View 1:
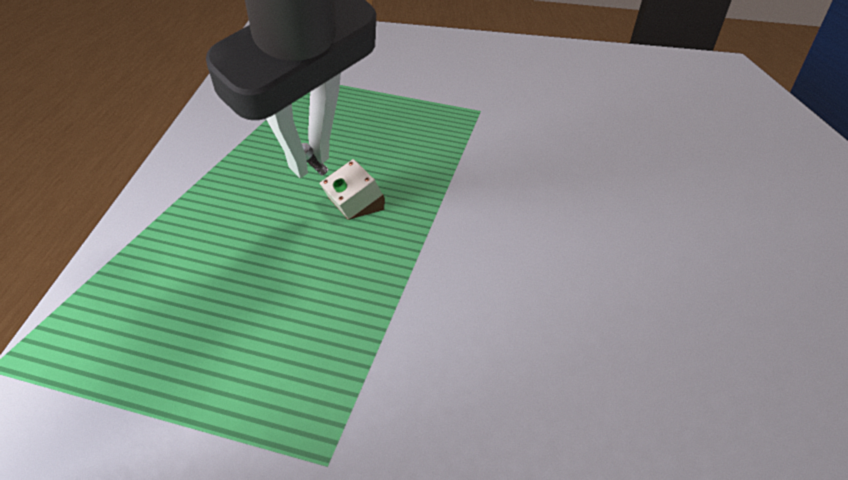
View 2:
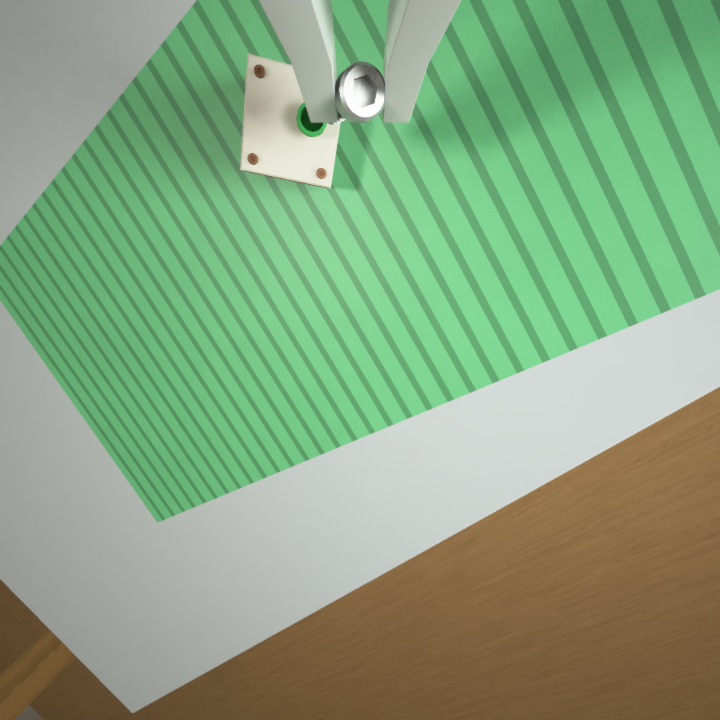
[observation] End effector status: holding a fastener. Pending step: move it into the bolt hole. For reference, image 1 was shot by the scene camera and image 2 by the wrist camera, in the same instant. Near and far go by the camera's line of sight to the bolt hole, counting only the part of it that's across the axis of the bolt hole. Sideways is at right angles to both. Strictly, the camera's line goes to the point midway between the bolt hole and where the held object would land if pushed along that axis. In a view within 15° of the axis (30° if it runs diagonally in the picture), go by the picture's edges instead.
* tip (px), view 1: [323, 171]
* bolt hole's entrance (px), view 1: [338, 183]
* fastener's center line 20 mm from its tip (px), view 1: [311, 159]
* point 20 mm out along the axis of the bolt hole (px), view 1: [330, 169]
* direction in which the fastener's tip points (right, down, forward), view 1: [0.42, 0.45, 0.78]
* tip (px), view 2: [331, 110]
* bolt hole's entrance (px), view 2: [312, 118]
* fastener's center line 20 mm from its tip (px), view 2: [347, 101]
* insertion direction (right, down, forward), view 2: [-0.15, -0.40, 0.90]
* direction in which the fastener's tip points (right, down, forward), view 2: [-0.34, -0.38, 0.86]
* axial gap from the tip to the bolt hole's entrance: 23.0 mm
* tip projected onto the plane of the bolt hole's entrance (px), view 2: [327, 118]
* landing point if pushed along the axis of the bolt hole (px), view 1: [333, 187]
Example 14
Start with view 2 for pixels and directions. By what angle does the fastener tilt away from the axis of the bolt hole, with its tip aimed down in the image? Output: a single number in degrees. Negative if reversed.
0
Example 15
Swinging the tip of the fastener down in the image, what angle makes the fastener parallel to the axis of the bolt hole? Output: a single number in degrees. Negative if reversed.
0
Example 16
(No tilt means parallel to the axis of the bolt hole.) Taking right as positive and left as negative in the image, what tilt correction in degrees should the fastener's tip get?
11°
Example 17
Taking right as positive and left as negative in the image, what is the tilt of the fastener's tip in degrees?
-11°
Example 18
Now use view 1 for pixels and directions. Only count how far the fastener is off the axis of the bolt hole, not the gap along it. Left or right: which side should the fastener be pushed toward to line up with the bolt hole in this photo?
right
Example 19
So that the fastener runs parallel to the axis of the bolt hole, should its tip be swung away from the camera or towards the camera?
towards
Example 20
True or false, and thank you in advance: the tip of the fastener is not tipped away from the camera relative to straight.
False
